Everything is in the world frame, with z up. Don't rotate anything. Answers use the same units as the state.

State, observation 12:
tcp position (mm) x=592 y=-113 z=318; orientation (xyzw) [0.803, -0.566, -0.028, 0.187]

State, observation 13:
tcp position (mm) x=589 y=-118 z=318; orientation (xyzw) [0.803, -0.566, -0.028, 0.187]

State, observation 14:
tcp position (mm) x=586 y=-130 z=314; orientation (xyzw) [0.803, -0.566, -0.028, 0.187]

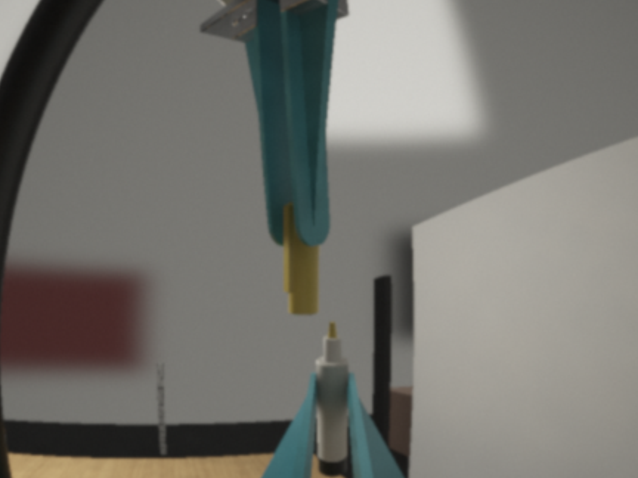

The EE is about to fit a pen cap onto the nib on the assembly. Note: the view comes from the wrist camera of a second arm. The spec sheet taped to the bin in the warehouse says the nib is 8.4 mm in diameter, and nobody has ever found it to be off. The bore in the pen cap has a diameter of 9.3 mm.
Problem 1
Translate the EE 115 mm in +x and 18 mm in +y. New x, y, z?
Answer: x=701 y=-112 z=314
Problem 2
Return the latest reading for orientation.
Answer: [0.803, -0.566, -0.028, 0.187]
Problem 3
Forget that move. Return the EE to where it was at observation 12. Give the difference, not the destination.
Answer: x=6 y=17 z=4
